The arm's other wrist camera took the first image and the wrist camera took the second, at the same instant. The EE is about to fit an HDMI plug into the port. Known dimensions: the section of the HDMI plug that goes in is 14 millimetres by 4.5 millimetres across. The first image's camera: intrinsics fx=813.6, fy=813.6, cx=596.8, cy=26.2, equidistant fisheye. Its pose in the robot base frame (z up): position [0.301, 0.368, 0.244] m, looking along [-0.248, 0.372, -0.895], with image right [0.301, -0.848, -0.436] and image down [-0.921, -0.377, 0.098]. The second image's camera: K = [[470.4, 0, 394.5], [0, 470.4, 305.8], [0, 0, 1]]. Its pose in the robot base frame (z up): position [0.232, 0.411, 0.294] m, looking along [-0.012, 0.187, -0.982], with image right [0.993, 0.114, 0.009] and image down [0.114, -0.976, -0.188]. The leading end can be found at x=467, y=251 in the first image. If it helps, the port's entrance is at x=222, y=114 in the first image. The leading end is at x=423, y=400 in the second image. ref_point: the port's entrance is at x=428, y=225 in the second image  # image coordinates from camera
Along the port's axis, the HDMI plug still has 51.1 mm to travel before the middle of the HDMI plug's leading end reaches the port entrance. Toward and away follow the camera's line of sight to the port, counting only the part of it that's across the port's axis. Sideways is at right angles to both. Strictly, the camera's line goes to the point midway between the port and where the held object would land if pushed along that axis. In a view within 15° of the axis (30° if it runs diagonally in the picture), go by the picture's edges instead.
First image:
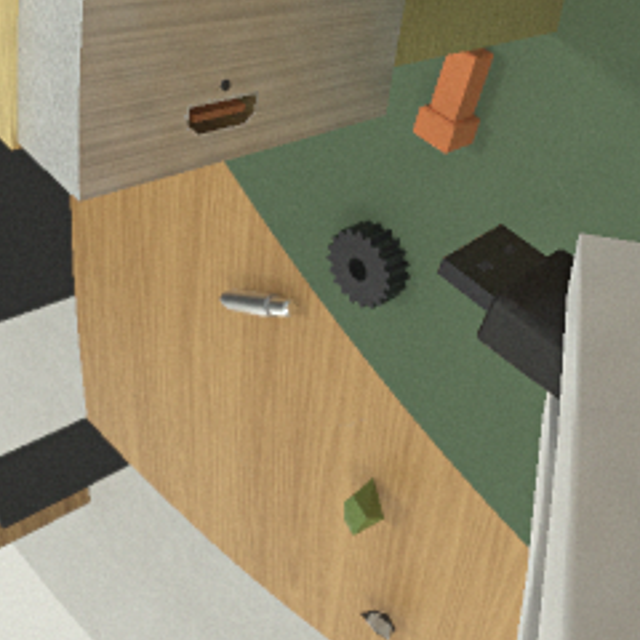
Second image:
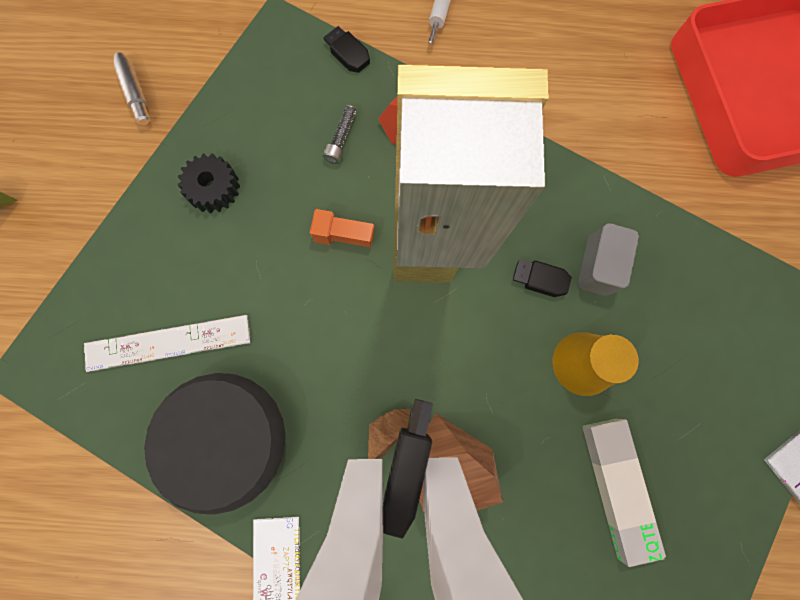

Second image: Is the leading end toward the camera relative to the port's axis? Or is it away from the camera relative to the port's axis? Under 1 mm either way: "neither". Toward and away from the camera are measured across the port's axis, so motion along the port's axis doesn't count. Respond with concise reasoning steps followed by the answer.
The second image: leading end at x=423, y=400, port at x=428, y=225
The first image: leading end at x=467, y=251, port at x=222, y=114
Let g be the gap along the axis, d the offset away from the second image's camera, and s the offset to the right in the second image
s ≈ -0.6 mm
In the second image it looks 48.0 mm out along the axis: 0.94 g + 0.35 d = 48.0
In the first image it looks 0.1 mm across the axis (down is positive): -0.61 d - 0.79 s = 0.1
Solving: g = 50.8 mm, d = 0.6 mm
Final answer: neither
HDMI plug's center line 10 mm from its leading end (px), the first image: x=525, y=294
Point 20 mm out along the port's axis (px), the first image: x=302, y=161
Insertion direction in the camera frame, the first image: [-0.87, -0.29, 0.39]
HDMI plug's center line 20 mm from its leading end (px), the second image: x=406, y=473
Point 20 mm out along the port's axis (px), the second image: x=427, y=291
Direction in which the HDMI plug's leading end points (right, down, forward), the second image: [0.24, -0.96, 0.17]
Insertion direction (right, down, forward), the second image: [0.03, -0.98, 0.19]
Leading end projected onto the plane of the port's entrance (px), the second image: x=426, y=226
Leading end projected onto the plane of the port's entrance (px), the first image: x=225, y=117
